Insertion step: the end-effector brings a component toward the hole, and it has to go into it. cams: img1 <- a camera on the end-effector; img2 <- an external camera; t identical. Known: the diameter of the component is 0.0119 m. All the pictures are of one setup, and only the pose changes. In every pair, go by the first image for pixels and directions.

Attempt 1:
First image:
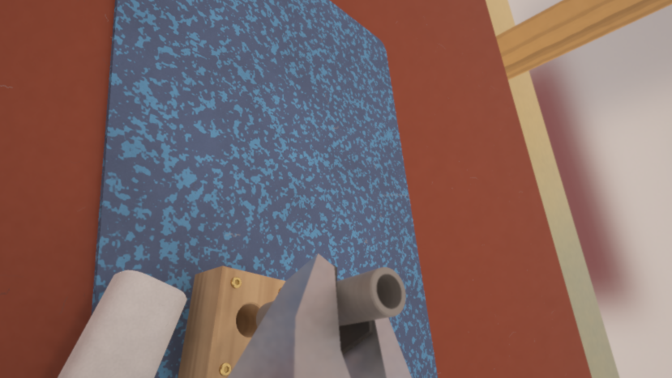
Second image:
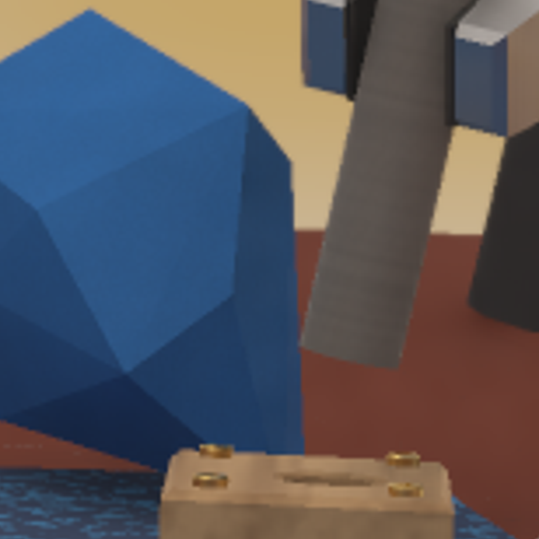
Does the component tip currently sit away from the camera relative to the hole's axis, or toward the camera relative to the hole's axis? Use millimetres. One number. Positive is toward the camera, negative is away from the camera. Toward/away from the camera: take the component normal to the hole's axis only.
2

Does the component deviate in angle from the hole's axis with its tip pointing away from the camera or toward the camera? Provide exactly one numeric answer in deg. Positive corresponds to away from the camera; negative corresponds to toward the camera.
9.7

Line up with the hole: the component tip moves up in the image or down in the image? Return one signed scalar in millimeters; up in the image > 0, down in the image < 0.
1

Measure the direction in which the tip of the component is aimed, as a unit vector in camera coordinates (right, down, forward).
[-0.62, 0.32, 0.72]

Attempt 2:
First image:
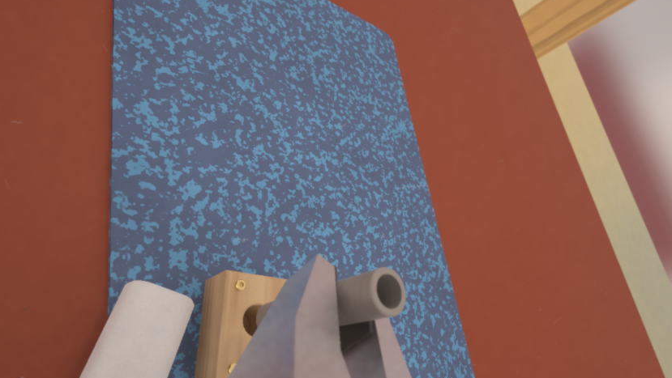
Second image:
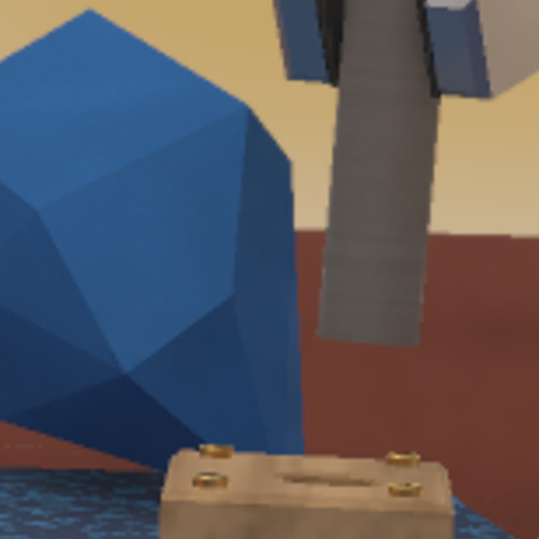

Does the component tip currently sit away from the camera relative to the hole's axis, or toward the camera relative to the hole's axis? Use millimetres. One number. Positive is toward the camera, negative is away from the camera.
4

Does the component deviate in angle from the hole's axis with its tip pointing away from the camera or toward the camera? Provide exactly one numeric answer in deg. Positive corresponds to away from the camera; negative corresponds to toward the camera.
2.4

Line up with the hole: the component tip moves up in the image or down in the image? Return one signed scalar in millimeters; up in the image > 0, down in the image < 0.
1

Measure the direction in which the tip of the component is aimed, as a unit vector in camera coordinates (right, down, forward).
[-0.62, 0.32, 0.72]

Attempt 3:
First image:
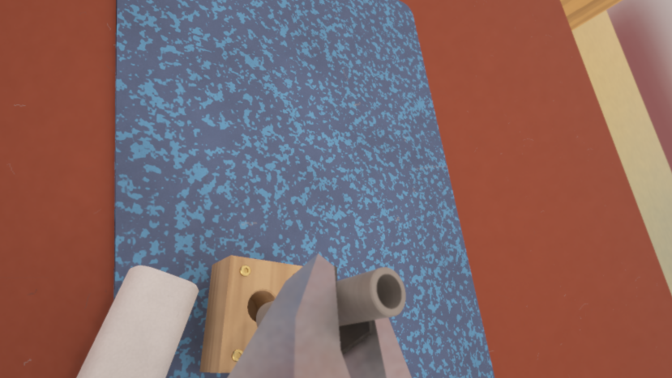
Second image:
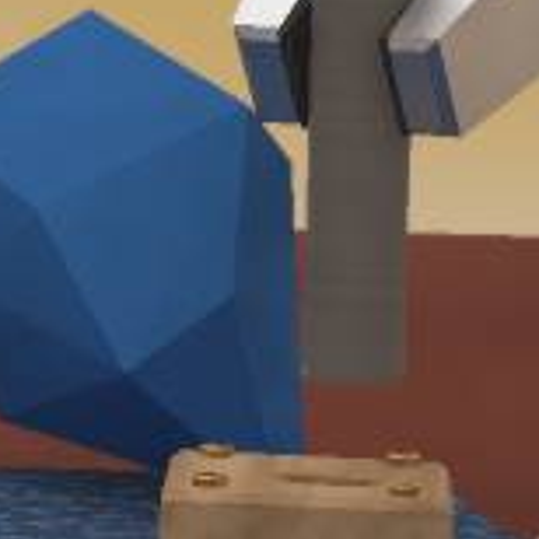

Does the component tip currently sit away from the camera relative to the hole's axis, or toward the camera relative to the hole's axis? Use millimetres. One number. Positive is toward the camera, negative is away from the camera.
3

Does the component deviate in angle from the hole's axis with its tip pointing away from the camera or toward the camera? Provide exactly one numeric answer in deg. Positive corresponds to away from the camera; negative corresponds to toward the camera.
-1.5

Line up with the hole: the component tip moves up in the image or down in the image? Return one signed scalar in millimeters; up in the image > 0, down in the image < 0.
5

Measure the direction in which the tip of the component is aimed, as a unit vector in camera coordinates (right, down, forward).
[-0.62, 0.32, 0.72]

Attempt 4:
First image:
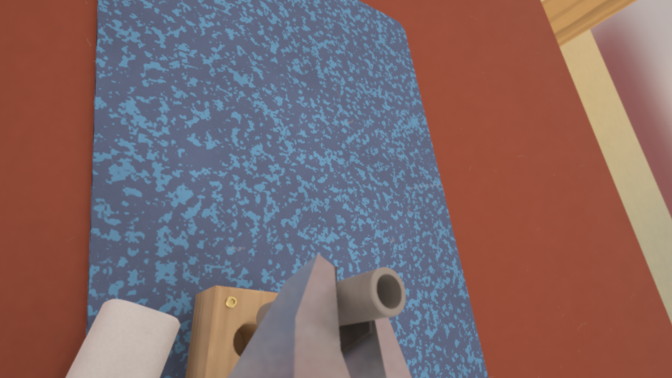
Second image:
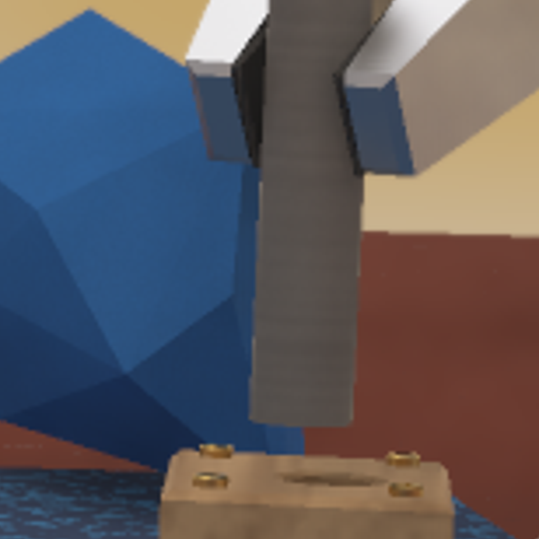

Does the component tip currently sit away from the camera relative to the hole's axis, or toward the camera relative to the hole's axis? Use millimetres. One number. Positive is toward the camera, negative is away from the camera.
-5

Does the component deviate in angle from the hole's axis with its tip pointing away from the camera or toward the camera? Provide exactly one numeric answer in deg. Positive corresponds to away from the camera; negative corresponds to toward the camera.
0.0

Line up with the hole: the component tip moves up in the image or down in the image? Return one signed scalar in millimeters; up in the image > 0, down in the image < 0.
-6

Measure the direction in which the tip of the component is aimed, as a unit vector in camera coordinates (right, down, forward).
[-0.62, 0.32, 0.72]
